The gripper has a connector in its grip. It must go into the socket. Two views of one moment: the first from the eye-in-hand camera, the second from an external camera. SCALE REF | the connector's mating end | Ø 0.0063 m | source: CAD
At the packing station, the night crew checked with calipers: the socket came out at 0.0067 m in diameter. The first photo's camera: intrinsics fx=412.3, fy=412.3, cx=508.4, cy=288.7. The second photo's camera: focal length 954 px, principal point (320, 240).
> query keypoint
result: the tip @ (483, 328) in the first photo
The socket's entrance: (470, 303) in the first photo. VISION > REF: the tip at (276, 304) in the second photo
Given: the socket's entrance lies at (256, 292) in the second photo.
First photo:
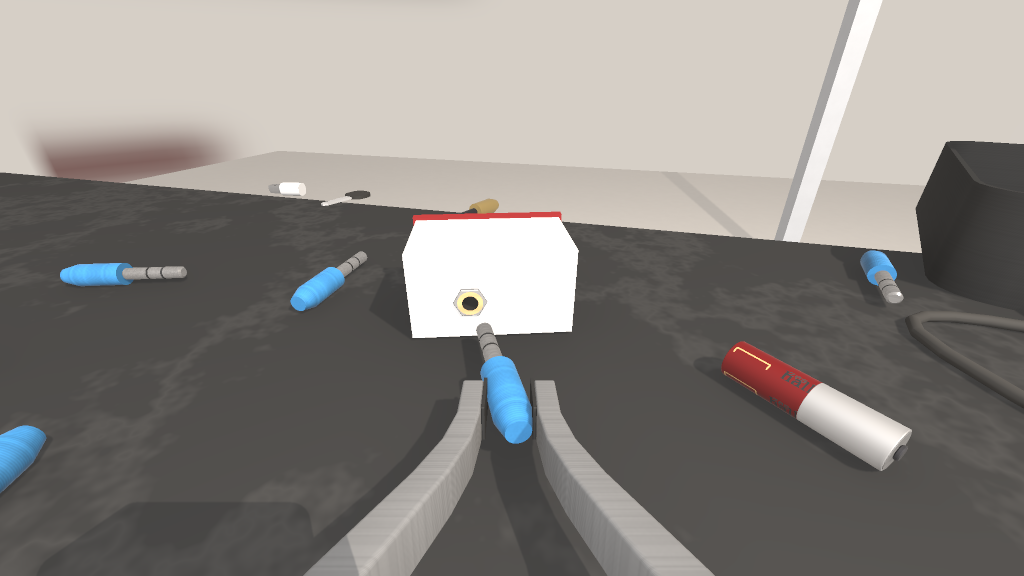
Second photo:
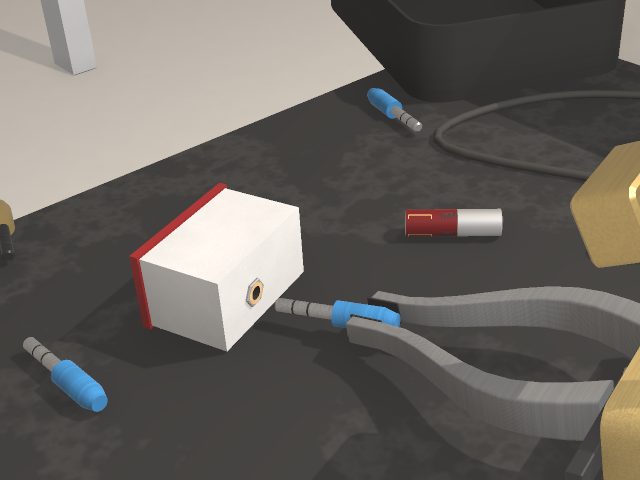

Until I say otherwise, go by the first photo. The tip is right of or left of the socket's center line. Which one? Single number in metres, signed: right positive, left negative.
0.0053
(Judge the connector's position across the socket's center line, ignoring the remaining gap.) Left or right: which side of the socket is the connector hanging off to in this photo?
right
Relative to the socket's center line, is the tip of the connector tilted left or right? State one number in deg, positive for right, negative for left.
-8
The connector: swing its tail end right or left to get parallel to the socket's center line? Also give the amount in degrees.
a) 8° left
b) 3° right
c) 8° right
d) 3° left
a
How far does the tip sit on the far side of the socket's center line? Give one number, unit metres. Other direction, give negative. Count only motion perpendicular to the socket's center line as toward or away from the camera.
0.0076
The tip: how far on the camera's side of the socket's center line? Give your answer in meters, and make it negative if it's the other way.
-0.0076
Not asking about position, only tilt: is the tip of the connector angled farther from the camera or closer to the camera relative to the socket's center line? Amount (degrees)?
farther, 4°
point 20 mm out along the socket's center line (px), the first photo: (469, 330)
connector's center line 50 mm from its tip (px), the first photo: (511, 410)
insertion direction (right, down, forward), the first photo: [-0.07, -0.46, 0.89]
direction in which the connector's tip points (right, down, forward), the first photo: [-0.22, -0.40, 0.89]
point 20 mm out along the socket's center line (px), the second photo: (293, 304)
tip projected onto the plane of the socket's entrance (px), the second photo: (263, 300)
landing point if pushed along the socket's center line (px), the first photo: (483, 319)
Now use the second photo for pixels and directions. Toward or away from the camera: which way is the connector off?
Away from the camera
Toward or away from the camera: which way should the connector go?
Toward the camera
